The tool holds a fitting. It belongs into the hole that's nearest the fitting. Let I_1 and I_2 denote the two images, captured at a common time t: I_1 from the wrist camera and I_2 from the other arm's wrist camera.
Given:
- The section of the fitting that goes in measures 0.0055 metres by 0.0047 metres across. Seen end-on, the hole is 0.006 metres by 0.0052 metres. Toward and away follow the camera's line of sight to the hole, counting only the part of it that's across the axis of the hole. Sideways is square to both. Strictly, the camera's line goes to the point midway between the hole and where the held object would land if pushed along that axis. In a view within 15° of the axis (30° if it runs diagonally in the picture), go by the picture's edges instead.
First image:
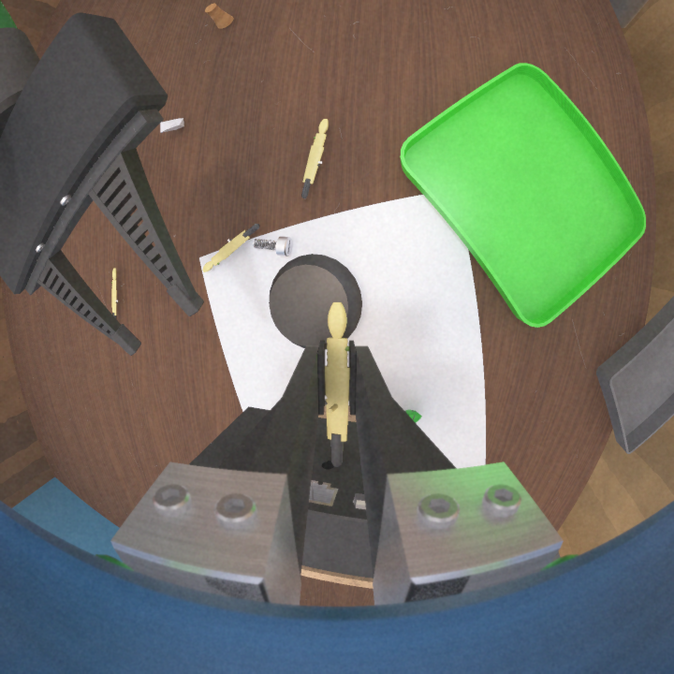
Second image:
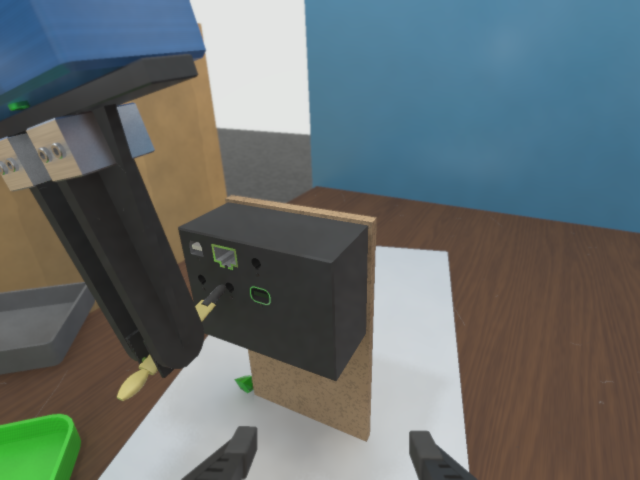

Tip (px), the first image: [336, 465]
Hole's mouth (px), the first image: [327, 465]
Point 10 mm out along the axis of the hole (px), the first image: [327, 446]
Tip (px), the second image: [223, 286]
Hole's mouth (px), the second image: [229, 287]
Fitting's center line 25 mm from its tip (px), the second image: [191, 321]
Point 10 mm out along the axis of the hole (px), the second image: [216, 297]
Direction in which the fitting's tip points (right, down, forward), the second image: [0.41, -0.55, 0.73]
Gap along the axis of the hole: 0.4 mm
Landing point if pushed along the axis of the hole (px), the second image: [224, 286]
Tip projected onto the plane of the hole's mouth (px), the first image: [336, 466]

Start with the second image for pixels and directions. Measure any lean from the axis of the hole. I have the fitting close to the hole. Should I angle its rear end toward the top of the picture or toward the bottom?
Top

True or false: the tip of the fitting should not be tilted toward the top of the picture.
True

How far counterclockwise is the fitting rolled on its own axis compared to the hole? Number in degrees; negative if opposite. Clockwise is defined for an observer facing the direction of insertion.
-6

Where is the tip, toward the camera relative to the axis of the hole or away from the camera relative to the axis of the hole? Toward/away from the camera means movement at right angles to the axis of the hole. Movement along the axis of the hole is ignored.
Away

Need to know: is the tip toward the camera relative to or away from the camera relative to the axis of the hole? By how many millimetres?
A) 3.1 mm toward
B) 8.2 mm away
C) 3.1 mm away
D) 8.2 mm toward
C

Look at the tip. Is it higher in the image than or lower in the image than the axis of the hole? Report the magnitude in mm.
2.1 mm higher

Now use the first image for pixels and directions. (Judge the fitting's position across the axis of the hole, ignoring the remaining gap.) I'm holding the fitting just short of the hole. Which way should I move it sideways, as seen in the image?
Left.

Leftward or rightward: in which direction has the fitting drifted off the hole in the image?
Rightward
